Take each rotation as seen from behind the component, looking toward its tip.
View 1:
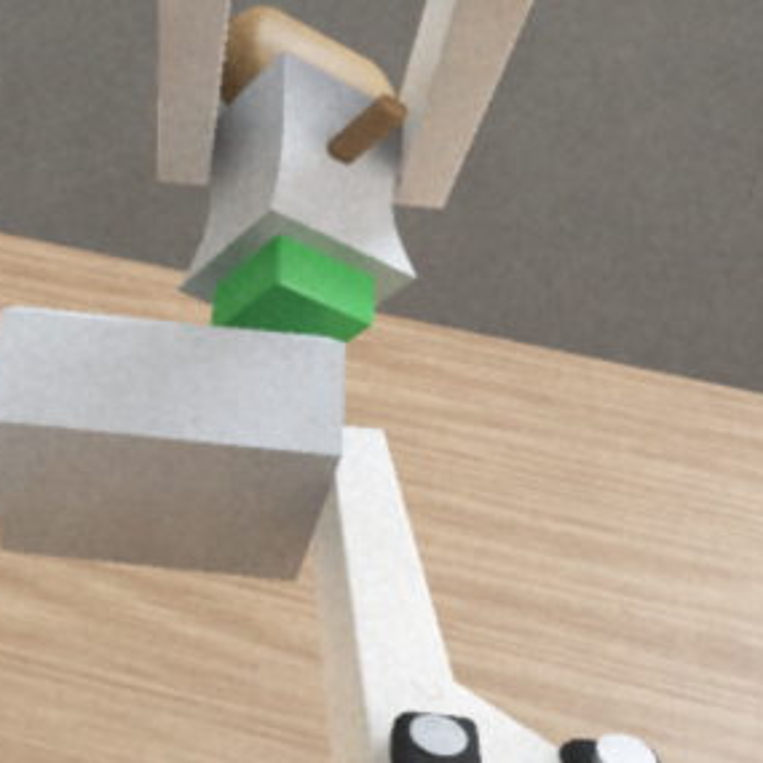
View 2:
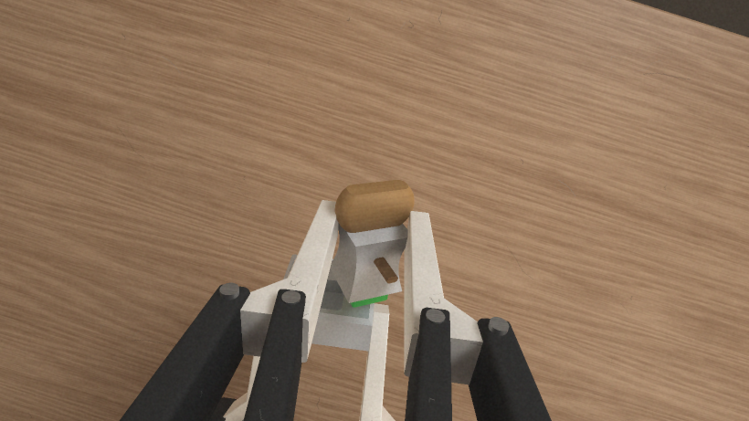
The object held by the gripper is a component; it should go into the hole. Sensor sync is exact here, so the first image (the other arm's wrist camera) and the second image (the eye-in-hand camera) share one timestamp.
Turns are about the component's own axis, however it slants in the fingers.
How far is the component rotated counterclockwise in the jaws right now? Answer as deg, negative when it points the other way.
28.0
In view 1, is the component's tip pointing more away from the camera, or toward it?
Toward
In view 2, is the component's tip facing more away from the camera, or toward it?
Away
